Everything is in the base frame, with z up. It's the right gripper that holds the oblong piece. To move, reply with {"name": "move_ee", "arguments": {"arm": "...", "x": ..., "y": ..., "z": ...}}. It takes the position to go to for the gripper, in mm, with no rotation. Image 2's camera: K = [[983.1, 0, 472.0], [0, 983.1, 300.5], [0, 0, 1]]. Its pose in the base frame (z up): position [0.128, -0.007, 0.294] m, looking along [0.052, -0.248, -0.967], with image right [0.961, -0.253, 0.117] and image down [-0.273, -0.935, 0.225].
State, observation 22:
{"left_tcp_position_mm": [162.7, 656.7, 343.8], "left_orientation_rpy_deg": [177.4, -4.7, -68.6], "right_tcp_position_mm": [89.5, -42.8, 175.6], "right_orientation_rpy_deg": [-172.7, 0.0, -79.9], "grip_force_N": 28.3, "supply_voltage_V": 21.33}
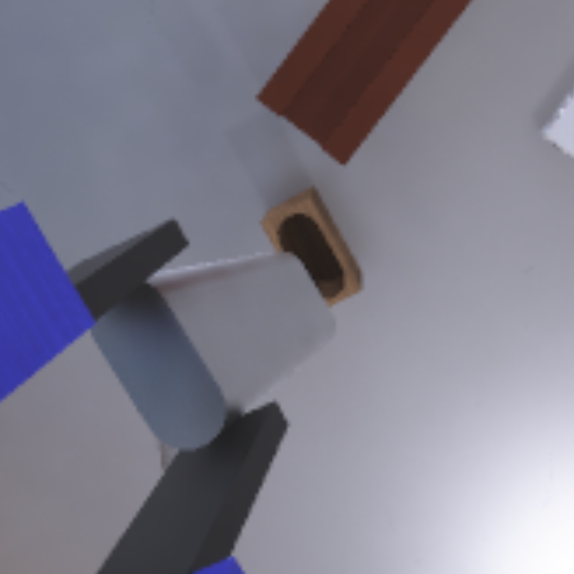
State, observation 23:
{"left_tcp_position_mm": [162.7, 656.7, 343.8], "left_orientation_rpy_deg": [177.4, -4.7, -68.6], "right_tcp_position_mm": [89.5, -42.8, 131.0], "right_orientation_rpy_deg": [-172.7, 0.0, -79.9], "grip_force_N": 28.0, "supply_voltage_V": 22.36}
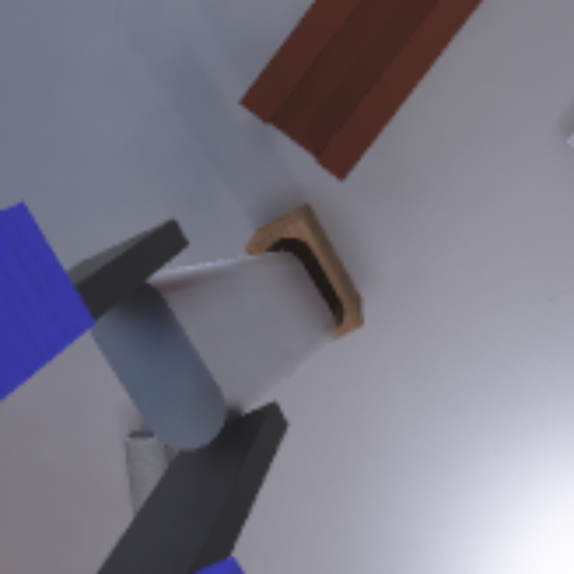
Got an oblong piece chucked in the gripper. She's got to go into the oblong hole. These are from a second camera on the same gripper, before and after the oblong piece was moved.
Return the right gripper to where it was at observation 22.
{"name": "move_ee", "arguments": {"arm": "right", "x": 89.5, "y": -42.8, "z": 175.6}}
